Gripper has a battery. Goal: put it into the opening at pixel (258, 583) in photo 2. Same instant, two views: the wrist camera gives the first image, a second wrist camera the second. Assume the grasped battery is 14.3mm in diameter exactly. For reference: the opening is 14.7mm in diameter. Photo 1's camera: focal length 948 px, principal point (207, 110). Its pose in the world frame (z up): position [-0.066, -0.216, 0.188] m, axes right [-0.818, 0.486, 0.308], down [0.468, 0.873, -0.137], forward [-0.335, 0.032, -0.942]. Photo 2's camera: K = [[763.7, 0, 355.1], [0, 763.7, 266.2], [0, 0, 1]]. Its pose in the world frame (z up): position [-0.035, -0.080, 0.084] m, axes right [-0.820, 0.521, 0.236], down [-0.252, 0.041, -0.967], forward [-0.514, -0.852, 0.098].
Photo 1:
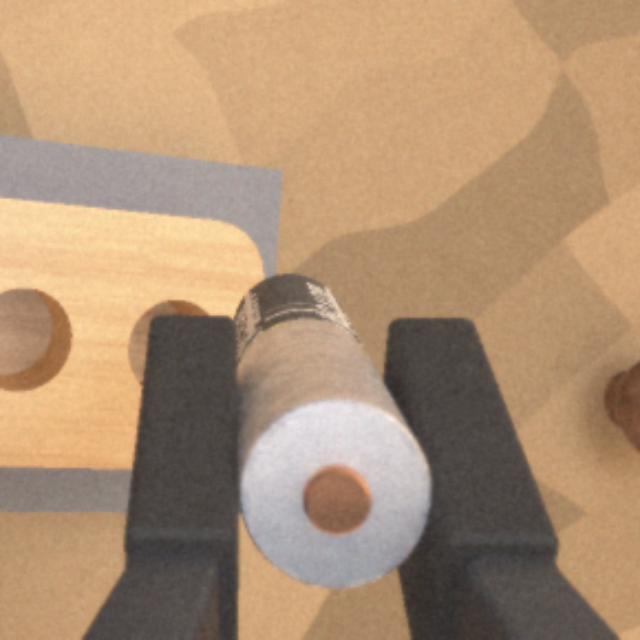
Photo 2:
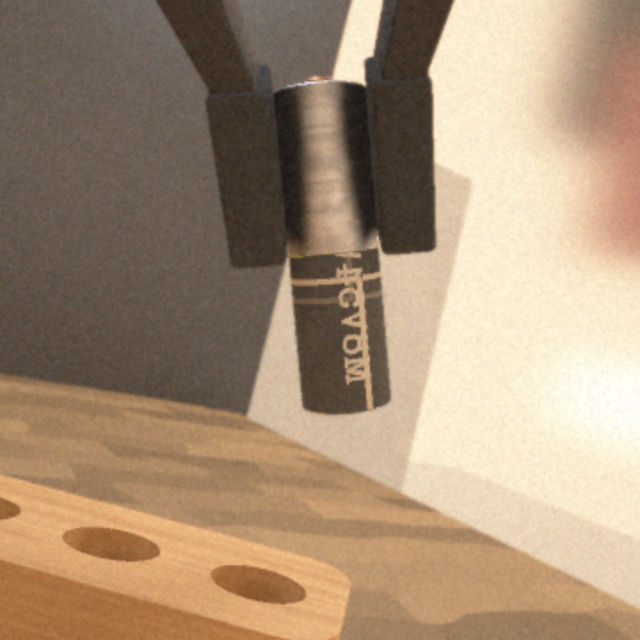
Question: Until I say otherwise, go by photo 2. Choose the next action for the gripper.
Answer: Tilt the battery's tail end 19 degrees right and 10 degrees farther from the camera, pivoting on its tip. Shift the battery 6.7 mm left and 5.0 mm closer to the camera. Then slide it straight in.
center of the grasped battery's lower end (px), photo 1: (288, 329)
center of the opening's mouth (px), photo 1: (175, 349)
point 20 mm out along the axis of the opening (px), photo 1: (217, 364)
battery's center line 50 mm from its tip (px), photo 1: (335, 495)
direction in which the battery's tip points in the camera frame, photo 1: [0.02, -0.01, 1.00]
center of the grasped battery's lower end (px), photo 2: (347, 404)
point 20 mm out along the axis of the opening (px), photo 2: (291, 451)
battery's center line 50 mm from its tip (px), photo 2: (319, 88)
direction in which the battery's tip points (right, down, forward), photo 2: [0.09, 0.99, 0.07]
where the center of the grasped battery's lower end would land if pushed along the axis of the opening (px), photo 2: (303, 583)
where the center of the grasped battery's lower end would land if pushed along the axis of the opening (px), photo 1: (217, 314)

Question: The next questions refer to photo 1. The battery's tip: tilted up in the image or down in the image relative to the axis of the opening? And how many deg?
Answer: up, 14 degrees
